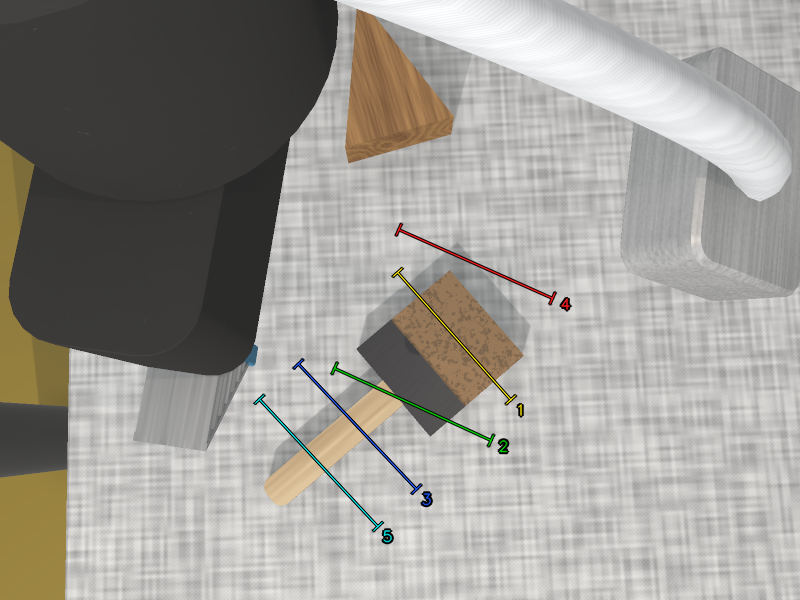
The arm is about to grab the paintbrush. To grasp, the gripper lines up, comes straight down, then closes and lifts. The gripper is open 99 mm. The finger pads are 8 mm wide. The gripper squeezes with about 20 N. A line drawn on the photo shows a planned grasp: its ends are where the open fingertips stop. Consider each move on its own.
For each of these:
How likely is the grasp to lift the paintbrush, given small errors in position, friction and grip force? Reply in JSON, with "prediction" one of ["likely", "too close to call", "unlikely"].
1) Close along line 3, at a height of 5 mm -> {"prediction": "likely"}
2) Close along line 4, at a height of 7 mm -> {"prediction": "unlikely"}
